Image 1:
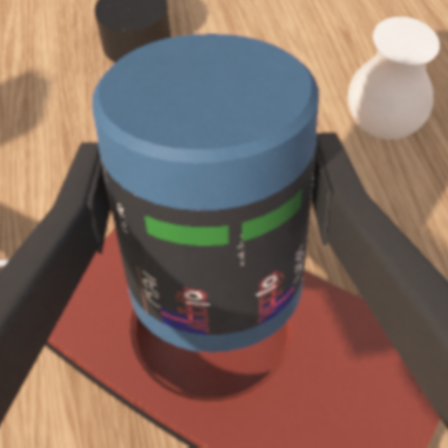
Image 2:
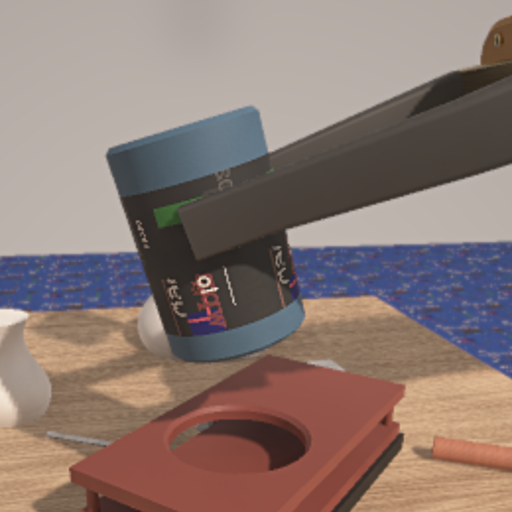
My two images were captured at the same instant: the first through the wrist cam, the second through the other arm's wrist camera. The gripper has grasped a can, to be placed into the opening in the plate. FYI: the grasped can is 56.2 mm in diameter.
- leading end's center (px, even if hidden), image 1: (215, 284)
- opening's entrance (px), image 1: (211, 324)
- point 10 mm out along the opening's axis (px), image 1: (210, 317)
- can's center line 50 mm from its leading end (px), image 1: (209, 173)
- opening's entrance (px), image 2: (237, 435)
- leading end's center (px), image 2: (238, 335)
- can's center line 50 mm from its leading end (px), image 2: (203, 211)
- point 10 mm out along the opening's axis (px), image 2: (237, 414)
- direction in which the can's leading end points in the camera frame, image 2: [0.26, 0.87, 0.43]
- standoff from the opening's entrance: 44.6 mm
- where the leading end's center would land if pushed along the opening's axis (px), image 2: (237, 432)
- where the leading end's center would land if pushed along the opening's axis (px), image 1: (218, 324)

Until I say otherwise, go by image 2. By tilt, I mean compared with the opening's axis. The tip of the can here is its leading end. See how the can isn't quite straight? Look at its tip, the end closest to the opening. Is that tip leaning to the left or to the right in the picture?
Right

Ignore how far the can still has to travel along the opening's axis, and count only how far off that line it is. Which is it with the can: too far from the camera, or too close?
Too far from the camera, 3.1 mm.

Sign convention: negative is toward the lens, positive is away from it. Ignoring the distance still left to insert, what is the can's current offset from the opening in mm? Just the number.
3.1

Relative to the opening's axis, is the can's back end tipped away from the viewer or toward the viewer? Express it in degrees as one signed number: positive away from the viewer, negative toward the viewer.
-1

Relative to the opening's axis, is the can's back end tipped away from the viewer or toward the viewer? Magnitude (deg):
toward, 1°

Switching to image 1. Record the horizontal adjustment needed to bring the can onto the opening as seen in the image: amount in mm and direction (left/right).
3.1 mm left

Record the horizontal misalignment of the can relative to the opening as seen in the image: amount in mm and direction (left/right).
3.1 mm right
